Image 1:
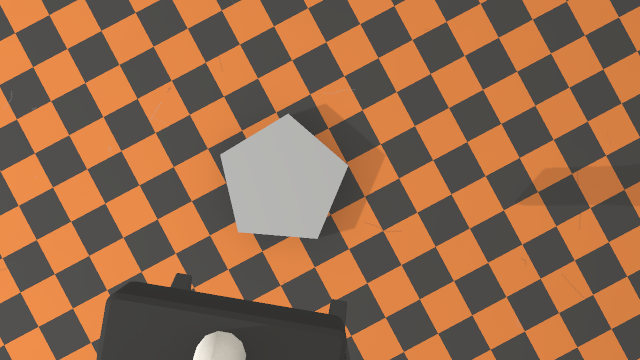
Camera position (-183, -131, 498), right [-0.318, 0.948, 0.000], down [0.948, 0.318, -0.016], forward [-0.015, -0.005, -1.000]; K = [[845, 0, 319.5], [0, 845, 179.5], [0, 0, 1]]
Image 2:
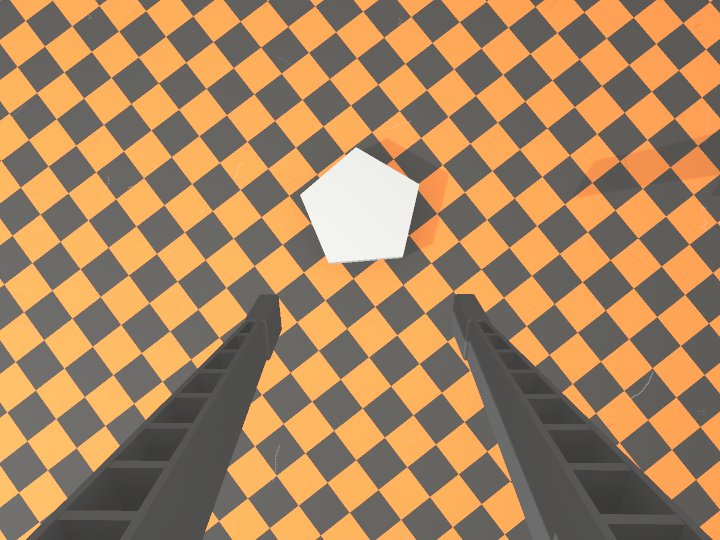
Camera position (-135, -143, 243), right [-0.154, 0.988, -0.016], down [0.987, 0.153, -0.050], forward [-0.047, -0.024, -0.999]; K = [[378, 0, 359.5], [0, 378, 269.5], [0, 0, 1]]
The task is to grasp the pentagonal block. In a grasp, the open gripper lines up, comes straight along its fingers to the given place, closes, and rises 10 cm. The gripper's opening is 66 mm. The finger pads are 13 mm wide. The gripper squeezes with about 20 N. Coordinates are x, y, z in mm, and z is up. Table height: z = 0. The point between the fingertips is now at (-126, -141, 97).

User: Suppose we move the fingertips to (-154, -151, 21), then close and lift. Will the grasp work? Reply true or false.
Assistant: false

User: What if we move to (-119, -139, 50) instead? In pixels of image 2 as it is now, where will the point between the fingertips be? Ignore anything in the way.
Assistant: (367, 319)

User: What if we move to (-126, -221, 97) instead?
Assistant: (163, 280)

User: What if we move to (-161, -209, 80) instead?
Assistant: (226, 206)
